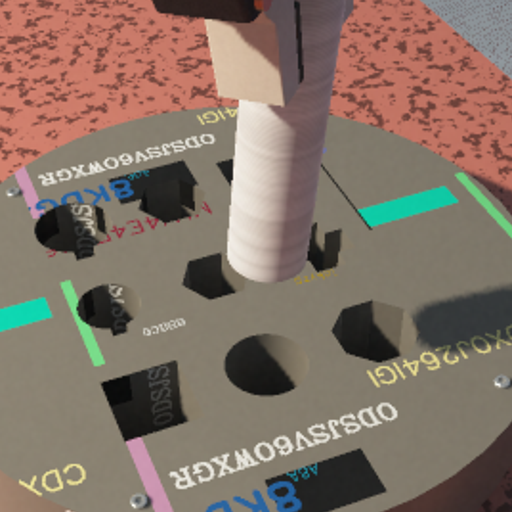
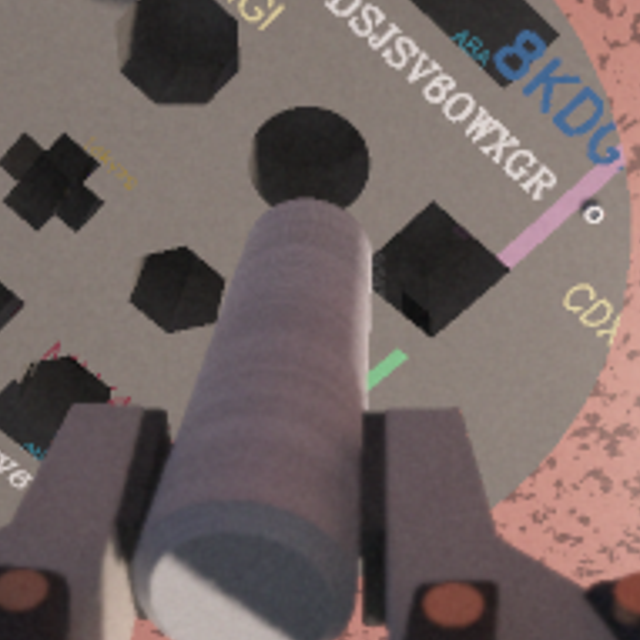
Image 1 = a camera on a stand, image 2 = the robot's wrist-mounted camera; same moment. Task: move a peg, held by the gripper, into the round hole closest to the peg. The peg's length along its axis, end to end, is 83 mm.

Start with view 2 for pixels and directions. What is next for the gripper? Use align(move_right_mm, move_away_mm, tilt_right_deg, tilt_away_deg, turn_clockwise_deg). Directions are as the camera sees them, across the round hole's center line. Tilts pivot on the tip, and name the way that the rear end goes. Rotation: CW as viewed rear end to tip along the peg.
align(-2.3, 1.3, 1, 5, 0)
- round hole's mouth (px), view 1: [266, 364]
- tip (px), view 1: [266, 260]
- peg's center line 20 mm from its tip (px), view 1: [273, 197]
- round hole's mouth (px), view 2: [308, 163]
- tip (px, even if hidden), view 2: [308, 254]
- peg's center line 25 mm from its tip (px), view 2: [295, 322]
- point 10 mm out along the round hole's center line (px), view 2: [305, 184]
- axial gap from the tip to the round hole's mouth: 40 mm
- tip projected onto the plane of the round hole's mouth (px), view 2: [321, 159]
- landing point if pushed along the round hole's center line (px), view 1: [266, 371]
